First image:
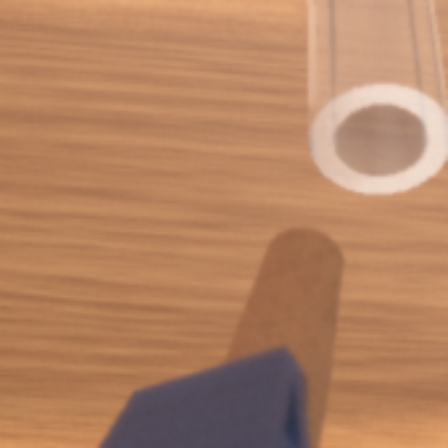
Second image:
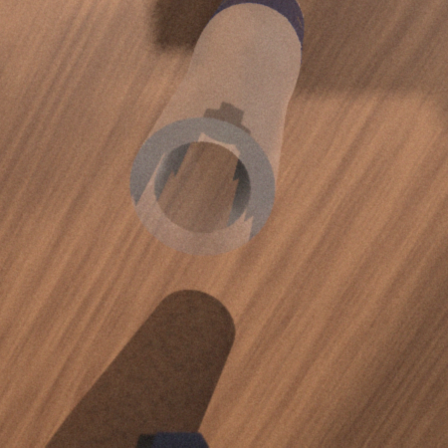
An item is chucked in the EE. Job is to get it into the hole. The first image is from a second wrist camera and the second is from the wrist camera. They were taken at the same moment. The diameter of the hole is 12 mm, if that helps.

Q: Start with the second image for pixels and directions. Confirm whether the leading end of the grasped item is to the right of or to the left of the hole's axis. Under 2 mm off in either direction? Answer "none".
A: right

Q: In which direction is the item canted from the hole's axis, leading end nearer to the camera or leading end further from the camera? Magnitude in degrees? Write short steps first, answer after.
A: Leading end at (194, 327)
20 mm back along its center line: (129, 437)
If it were straight, that would be at (168, 424)
The difference has a component of 25.3 px further from the camera
At about 9.5 px/mm, that's 25.3 / 9.5 = 2.7 mm
Its tail end leans asin(2.7 / 20) = 8° that way, so its leading end points nearer to the camera
=> 8° nearer

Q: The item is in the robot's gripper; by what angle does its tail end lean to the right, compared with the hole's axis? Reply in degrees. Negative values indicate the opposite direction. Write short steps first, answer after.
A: Leading end at (194, 327)
20 mm back along its center line: (129, 437)
If it were straight, that would be at (168, 424)
The difference has a component of 33.7 px to the left
At about 10.85 px/mm, that's 33.7 / 10.85 = 3.1 mm
Its tail end leans asin(3.1 / 20) = 9° that way, so its leading end points to the right
=> -9

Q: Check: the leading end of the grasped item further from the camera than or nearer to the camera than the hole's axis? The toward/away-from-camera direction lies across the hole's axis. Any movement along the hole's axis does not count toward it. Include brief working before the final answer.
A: The second image: leading end at (194, 327), hole at (202, 187)
The first image: leading end at (304, 259), hole at (380, 141)
Let g be the gap along the axis, d the offset away from the second image's camera, and s the offset to the right in the second image
s ≈ 3.9 mm
In the second image it looks 14.9 mm out along the axis: 0.33 g + 0.94 d - 0.04 s = 14.9
In the first image it looks 13.5 mm out along the axis: 0.64 g + 0.01 d + 0.77 s = 13.5
Solving: g = 16.2 mm, d = 10.3 mm
=> further
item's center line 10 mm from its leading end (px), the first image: (292, 311)
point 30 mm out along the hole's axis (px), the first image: (394, 315)
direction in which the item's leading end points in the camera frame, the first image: [0.17, -0.53, 0.83]
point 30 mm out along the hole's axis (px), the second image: (167, 287)
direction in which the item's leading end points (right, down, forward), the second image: [0.19, -0.35, 0.92]
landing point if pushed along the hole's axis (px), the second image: (209, 269)
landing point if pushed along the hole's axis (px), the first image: (304, 171)

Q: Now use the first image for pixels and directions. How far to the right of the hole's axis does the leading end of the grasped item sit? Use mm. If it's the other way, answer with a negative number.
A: -9.9

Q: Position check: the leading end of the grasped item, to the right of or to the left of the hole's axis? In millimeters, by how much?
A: 9.9 mm left
